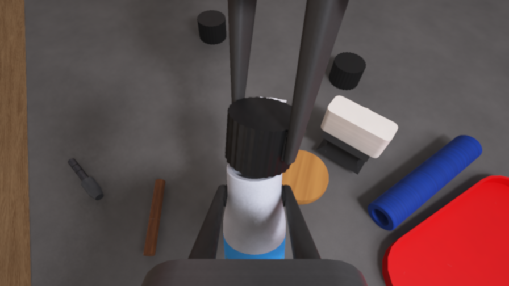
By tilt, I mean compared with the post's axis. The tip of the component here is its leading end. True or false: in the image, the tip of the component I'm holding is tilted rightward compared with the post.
False
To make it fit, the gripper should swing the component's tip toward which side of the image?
Right
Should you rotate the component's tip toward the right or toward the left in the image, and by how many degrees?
Toward the right, 6°
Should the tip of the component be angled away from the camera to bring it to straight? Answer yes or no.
no
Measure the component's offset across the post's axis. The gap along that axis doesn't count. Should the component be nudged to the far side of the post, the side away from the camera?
No
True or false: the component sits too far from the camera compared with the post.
True
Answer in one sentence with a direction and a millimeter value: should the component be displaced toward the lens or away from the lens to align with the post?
It should be displaced 2 mm toward the lens.
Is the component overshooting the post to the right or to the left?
right
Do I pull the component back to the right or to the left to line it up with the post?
left
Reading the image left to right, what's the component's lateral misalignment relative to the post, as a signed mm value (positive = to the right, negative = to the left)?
+2 mm
